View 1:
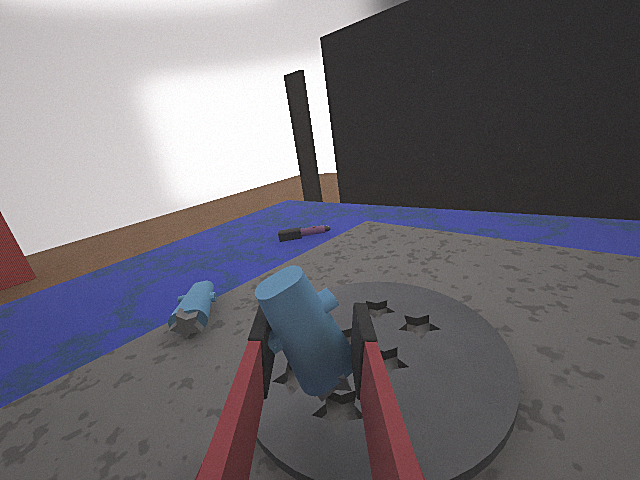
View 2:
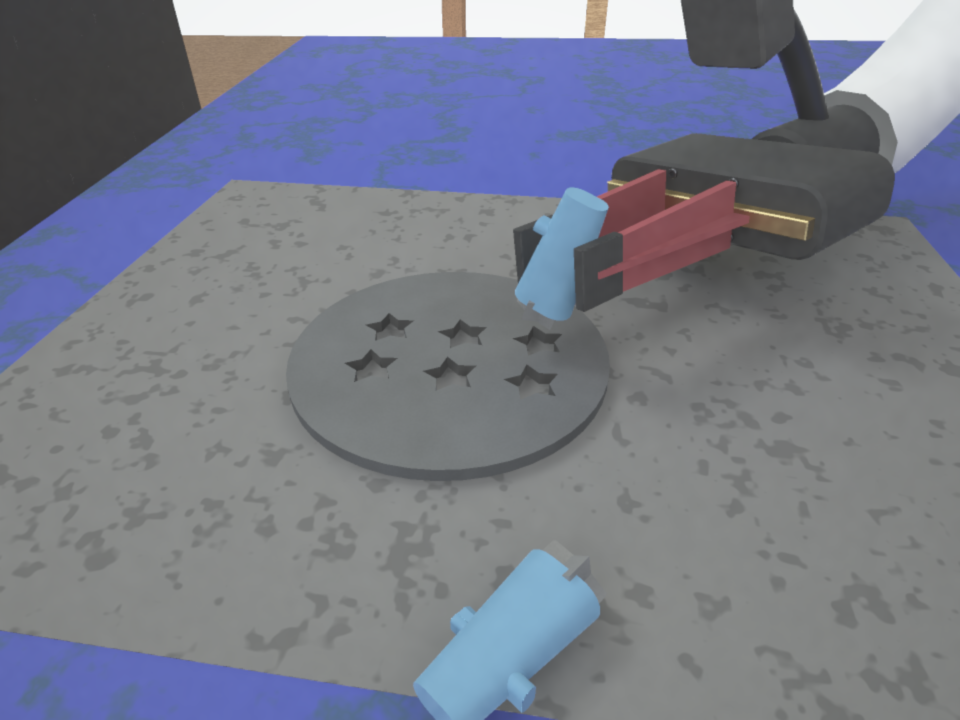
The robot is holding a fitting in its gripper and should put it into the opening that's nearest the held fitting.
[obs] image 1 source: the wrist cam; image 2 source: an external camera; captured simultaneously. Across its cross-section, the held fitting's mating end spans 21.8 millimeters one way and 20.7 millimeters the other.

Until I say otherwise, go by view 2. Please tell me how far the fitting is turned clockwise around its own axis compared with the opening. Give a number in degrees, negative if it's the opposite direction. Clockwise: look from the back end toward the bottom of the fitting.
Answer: 20.7

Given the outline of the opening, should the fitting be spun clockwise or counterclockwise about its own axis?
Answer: counterclockwise

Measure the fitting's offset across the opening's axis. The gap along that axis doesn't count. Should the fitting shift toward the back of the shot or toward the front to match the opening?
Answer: Toward the back

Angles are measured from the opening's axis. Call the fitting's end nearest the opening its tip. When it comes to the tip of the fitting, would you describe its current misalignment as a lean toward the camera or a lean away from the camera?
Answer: Away

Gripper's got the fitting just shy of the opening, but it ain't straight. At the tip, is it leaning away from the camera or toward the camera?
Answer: Away

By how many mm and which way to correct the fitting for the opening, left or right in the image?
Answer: 1 mm right

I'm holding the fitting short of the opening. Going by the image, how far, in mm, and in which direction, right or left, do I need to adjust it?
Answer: 1 mm, right

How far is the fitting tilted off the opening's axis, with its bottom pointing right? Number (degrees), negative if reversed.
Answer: -16.1

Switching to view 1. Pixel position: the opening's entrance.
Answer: (339, 408)

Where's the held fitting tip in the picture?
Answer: (333, 377)

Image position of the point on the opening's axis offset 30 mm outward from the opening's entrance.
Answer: (330, 356)

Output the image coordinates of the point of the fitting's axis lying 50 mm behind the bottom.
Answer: (287, 297)

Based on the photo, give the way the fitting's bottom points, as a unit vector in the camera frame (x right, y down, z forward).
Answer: [0.34, 0.80, 0.50]

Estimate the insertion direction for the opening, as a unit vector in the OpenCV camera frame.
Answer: [0.14, 0.93, 0.35]

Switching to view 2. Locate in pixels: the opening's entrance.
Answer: (539, 341)

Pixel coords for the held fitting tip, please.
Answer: (538, 313)

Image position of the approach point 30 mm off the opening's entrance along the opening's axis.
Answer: (543, 285)

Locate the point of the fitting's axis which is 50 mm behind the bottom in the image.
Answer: (579, 216)

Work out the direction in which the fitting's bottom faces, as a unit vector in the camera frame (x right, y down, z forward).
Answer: [-0.26, 0.72, 0.64]

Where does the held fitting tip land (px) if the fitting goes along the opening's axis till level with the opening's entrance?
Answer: (536, 343)

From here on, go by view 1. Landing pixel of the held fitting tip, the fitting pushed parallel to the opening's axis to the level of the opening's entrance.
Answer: (337, 404)

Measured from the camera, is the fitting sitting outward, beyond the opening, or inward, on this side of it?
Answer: Outward

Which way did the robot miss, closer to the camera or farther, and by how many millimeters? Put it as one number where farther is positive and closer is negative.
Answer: +2 mm
